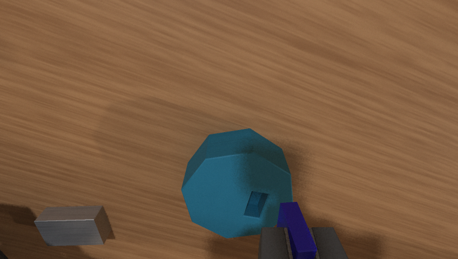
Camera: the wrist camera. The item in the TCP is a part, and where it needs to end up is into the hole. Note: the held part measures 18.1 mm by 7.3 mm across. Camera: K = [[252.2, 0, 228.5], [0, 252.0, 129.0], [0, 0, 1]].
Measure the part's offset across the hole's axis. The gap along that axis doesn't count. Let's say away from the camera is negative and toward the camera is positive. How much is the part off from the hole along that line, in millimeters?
+32.8 mm

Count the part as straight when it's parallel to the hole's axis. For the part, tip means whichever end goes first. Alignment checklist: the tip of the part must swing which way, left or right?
right

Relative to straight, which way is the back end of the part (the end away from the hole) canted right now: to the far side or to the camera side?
Far side

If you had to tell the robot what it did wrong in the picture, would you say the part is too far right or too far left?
I'd say it's too far right.

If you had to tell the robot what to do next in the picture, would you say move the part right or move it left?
I'd say move it left.

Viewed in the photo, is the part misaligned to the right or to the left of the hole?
Right

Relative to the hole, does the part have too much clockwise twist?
No.
